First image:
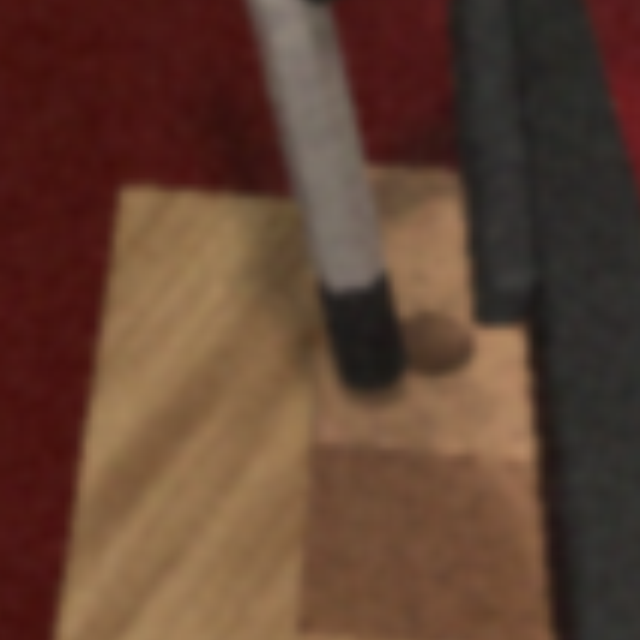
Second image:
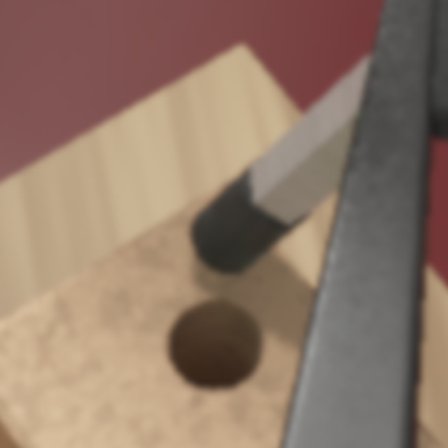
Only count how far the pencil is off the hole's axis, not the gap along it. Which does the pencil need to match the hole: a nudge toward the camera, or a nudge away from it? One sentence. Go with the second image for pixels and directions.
It needs a nudge toward the camera.

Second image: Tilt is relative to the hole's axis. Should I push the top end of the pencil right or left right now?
Left

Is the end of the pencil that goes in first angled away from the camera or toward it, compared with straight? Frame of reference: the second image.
toward

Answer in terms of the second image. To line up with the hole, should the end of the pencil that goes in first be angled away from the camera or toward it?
away

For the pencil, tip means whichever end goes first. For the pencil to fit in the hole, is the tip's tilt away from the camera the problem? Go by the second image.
No
